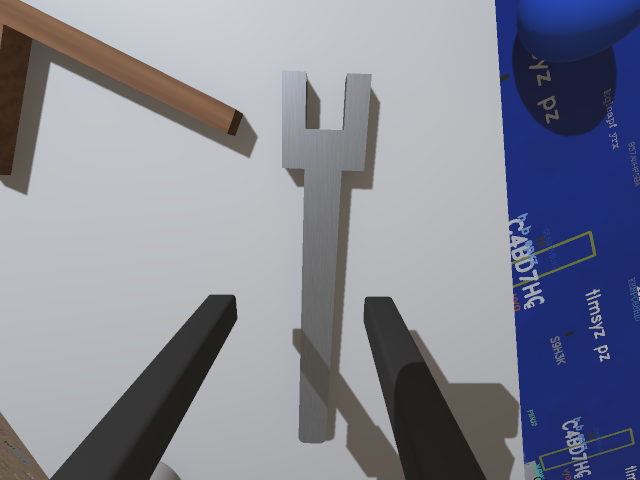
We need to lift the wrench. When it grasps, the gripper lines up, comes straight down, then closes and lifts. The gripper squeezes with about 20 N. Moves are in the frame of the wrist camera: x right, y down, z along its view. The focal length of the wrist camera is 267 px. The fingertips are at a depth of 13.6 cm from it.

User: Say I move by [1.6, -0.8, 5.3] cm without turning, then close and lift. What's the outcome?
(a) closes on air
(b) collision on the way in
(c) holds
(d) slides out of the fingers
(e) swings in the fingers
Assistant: c

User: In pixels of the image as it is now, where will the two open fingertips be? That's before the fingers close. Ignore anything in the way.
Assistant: [282, 276] and [373, 277]

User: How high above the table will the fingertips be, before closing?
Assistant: 0.4 cm

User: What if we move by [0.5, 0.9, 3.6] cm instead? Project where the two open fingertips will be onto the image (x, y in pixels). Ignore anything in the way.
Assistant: [262, 305] and [361, 307]

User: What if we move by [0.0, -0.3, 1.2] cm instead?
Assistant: [244, 296] and [359, 297]

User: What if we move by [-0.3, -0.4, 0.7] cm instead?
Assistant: [236, 296] and [355, 298]

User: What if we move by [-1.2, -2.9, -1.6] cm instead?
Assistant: [199, 250] and [341, 252]
